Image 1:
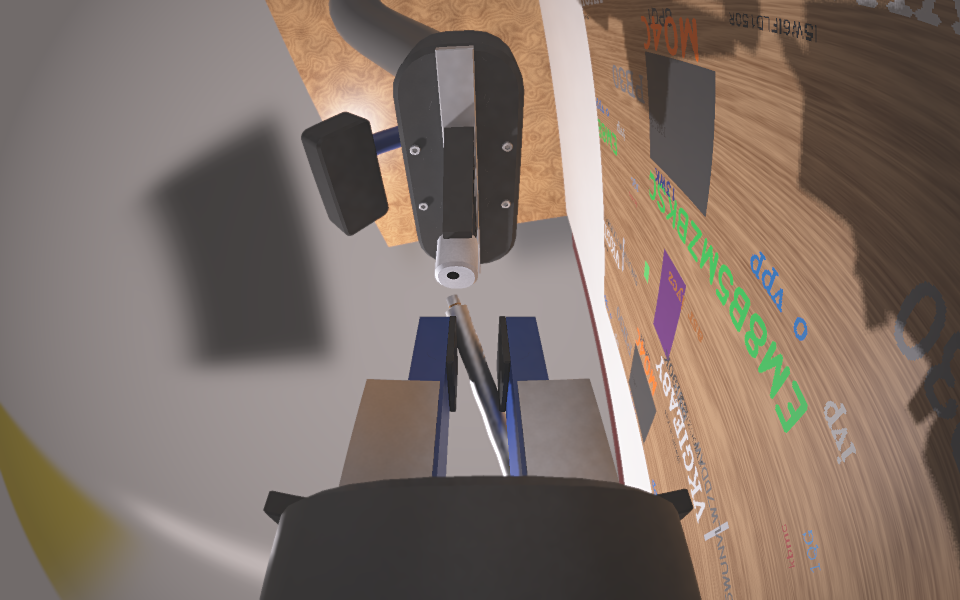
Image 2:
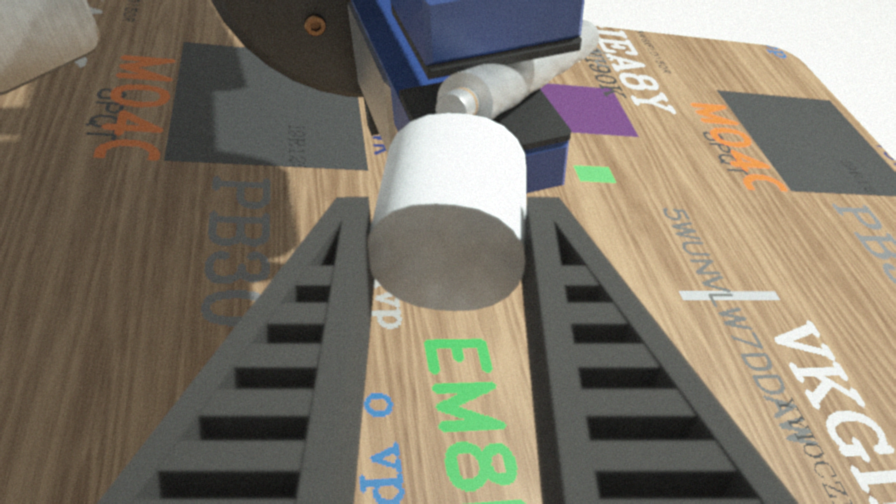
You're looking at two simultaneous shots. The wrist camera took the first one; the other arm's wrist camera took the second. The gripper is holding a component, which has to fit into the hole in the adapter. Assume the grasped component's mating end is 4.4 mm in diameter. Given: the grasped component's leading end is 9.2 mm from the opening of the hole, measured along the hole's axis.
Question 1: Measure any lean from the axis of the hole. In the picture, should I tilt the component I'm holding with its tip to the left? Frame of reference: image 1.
No
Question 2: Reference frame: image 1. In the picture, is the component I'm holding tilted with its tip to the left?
Yes
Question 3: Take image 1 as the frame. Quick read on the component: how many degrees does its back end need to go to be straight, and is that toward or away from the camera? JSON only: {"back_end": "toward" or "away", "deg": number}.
{"back_end": "toward", "deg": 18}
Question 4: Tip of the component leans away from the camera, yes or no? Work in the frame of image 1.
No
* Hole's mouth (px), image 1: (453,275)
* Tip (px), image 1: (451,296)
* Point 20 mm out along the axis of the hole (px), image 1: (451,323)
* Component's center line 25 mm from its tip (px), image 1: (476,364)
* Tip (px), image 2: (451,110)
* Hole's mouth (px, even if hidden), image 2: (444,156)
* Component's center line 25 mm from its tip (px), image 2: (513,75)
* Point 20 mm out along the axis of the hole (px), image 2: (457,66)
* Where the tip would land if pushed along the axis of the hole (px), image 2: (444,155)
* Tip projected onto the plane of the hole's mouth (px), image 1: (452,275)
